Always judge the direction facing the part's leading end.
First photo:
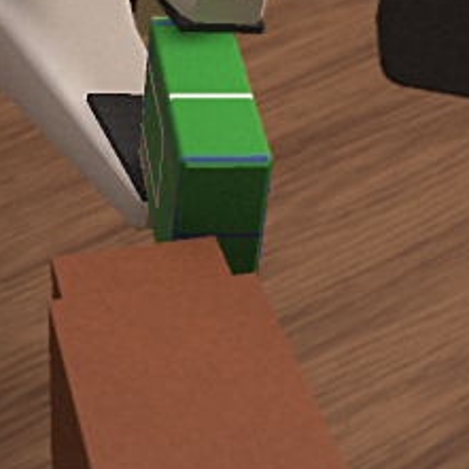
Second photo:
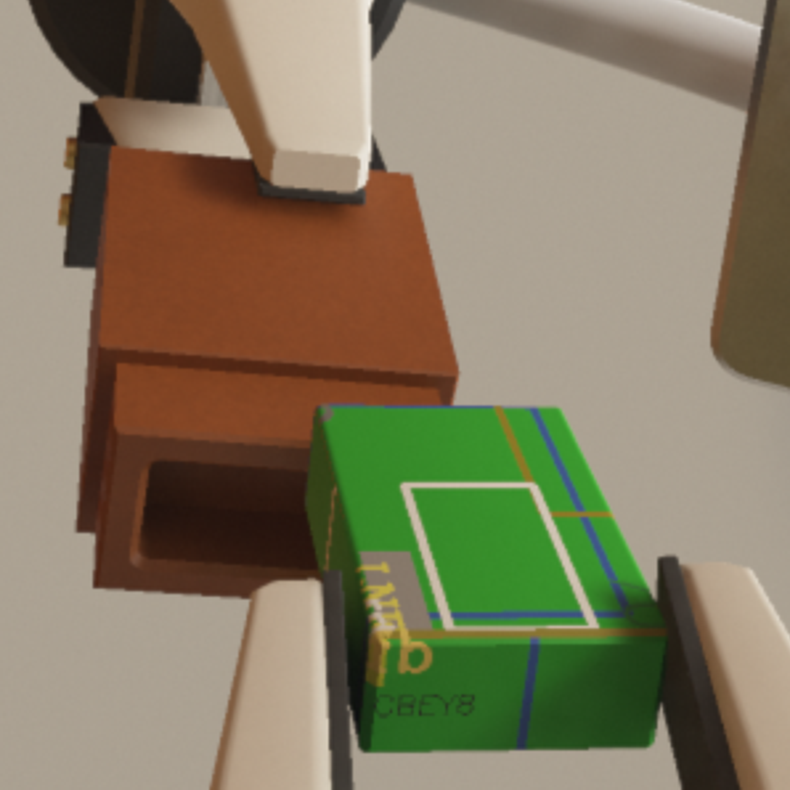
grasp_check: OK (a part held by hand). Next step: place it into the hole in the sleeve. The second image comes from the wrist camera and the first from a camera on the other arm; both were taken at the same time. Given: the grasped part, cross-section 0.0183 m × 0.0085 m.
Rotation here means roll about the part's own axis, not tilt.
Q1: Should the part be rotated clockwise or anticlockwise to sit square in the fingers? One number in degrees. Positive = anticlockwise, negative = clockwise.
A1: -7.8

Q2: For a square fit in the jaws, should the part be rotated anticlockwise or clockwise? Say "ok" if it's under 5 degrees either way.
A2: clockwise

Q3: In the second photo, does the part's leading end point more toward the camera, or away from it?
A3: away
